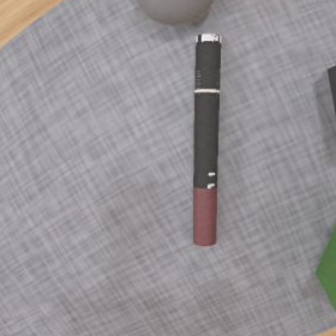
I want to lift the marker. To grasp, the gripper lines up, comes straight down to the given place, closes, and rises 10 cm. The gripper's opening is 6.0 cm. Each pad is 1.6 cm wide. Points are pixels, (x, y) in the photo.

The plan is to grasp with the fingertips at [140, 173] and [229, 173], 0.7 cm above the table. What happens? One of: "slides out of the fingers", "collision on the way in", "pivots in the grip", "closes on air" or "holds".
holds
